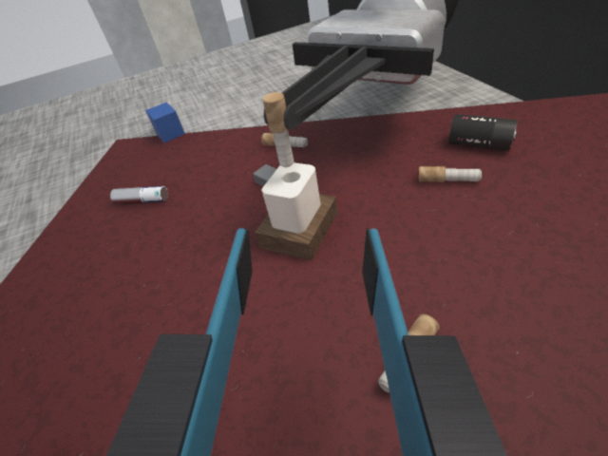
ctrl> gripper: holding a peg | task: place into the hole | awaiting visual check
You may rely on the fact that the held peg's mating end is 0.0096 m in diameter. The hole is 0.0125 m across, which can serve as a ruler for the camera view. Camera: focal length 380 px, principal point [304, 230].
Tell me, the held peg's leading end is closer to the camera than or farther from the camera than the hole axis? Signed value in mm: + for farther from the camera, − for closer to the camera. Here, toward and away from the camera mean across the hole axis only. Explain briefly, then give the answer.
Tip at [287, 164], hole at [291, 176]
Gap along the axis ≈ 11.5 mm
Pushed straight in, it lands at [290, 178]
Its miss has a component of 1.1 px closer to the camera
Scale that way ≈ 0.85 px/mm
Offset = 1.1 / 0.85 = 1.3 mm
Final answer: -1.3
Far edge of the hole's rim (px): [290, 171]
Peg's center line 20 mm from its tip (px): [281, 138]
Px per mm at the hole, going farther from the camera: 0.8
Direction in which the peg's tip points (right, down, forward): [0.14, 0.72, 0.68]
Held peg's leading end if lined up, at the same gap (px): [288, 163]
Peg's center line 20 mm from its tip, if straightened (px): [281, 138]
